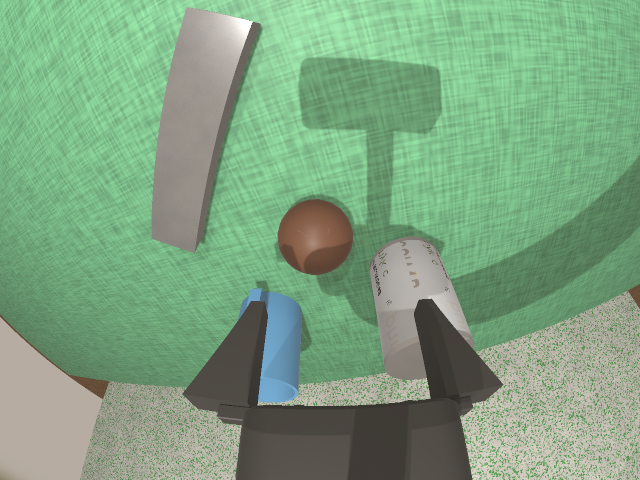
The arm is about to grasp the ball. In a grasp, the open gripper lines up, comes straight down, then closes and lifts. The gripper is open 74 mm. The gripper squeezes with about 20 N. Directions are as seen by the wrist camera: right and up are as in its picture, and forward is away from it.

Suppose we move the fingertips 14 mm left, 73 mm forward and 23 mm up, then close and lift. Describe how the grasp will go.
It slips out of the fingers as they lift.

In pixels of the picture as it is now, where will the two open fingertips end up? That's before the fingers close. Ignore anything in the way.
(265, 253) and (367, 253)

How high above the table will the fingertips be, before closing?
52 mm

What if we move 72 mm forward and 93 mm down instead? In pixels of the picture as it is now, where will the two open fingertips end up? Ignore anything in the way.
(287, 397) and (379, 396)

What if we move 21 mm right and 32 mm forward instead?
(310, 296) and (431, 293)
